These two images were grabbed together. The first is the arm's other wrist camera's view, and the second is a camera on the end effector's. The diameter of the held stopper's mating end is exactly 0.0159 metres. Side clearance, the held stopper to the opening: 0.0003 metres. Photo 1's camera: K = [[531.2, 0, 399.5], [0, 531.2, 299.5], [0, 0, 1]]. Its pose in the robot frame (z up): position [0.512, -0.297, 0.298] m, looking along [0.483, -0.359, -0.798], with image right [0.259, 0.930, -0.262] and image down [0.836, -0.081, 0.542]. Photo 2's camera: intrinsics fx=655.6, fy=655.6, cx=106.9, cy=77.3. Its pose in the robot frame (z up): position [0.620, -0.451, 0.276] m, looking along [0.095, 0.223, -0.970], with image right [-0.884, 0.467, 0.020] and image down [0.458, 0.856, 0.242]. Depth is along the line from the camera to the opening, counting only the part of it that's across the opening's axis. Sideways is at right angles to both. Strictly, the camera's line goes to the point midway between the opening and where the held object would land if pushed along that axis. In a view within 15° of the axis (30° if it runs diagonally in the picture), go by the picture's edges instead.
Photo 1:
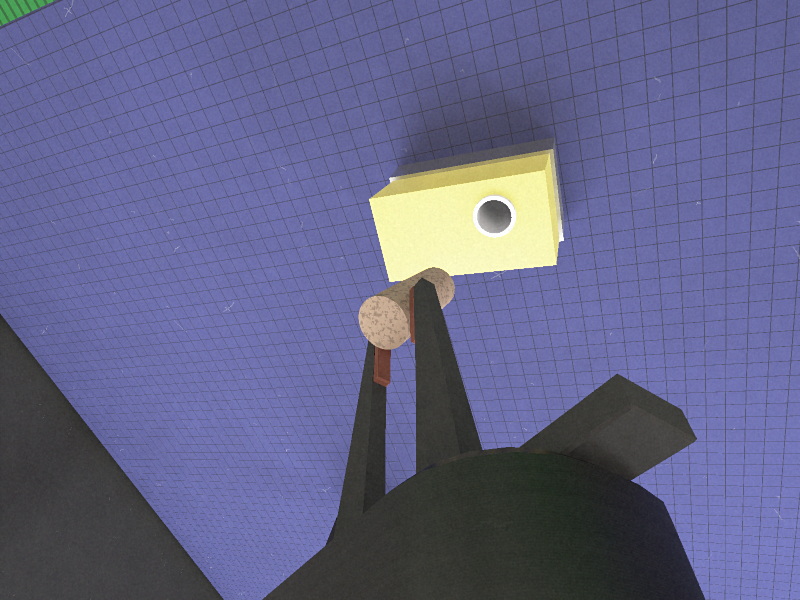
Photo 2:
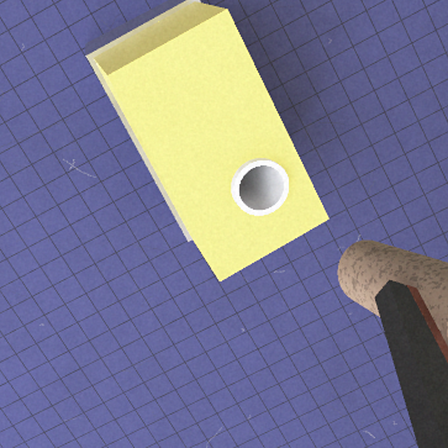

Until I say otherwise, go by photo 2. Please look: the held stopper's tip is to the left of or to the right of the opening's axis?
left
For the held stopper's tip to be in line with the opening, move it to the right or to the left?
right
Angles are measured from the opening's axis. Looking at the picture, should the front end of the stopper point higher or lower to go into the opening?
higher
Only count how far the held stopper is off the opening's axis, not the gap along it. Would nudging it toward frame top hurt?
Yes
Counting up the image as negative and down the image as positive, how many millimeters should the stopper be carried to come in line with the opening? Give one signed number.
+8 mm
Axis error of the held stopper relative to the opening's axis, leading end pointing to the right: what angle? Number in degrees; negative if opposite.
-2
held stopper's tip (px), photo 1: (435, 286)
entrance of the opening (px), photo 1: (494, 216)
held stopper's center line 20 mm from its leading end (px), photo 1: (410, 304)
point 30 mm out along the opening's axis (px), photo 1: (483, 237)
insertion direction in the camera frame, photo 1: [0.29, -0.42, 0.86]
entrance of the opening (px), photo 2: (261, 188)
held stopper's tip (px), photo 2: (366, 271)
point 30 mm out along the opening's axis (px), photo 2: (298, 221)
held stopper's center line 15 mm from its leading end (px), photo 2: (407, 289)
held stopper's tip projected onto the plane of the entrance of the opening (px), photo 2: (248, 166)
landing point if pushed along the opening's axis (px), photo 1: (474, 221)
